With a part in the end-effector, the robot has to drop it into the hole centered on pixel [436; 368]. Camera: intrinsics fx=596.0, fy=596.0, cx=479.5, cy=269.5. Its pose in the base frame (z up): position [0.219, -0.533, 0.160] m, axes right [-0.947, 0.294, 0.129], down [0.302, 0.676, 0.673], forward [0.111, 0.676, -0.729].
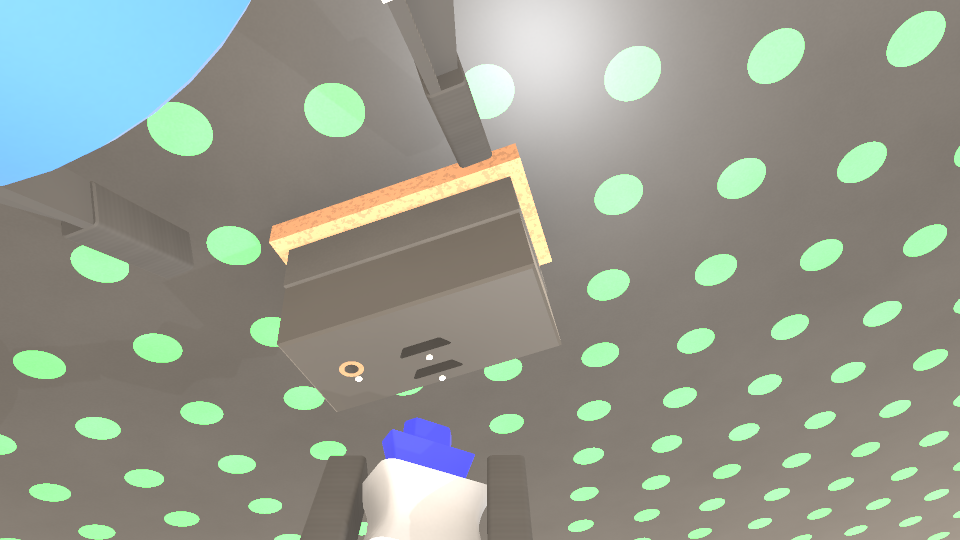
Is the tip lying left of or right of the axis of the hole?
Left
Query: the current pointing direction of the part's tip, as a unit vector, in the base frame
[-0.12, 0.06, -0.99]
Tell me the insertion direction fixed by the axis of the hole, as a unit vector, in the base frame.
[0.00, 0.00, -1.00]
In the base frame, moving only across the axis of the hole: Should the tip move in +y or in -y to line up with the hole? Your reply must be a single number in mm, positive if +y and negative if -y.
-5
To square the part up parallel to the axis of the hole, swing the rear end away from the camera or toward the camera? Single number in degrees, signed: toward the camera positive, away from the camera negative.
-1
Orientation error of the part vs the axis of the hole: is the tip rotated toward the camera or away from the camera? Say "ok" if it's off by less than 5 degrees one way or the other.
ok
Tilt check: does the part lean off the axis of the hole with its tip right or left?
Right
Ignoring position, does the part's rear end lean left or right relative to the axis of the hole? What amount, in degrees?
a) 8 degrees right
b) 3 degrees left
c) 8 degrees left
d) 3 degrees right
c
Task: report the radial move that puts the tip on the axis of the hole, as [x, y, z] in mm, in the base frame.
[-4.8, -4.8, 0.0]
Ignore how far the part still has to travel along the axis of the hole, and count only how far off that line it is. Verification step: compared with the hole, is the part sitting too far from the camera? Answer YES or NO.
YES
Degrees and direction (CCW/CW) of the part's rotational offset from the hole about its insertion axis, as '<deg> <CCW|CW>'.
46 CW
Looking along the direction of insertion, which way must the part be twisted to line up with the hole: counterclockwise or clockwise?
counterclockwise
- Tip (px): x=430, y=425
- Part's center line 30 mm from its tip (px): x=422, y=529
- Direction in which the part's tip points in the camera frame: [0.00, -0.66, 0.75]
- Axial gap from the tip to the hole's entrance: 15 mm
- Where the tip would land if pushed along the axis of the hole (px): x=427, y=381
